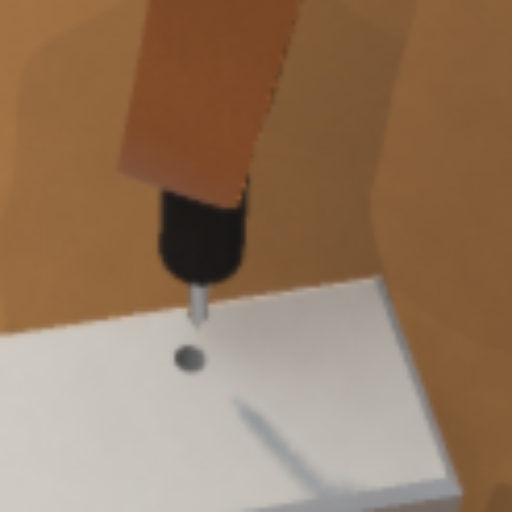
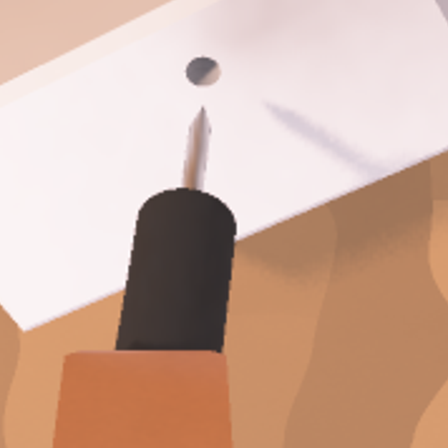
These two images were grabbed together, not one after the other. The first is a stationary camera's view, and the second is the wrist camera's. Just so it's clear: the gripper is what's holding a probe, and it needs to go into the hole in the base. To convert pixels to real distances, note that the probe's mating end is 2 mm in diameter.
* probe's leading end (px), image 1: (197, 329)
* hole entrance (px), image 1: (189, 359)
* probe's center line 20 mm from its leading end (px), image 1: (202, 225)
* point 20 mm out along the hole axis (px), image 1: (211, 244)
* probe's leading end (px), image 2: (203, 107)
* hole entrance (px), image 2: (203, 71)
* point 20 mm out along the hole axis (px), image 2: (195, 203)
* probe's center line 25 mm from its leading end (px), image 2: (175, 306)
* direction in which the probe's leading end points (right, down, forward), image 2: [0.10, -0.74, 0.66]
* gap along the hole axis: 6 mm
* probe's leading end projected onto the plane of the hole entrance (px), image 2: (205, 73)
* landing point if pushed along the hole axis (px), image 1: (191, 360)
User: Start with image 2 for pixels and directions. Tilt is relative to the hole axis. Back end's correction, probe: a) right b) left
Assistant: a
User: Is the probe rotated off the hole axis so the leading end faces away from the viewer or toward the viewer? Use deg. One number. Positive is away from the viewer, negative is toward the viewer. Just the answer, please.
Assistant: -5.8
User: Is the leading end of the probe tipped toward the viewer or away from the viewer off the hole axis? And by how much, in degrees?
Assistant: toward, 5.8°
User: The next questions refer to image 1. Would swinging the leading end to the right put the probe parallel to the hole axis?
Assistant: no
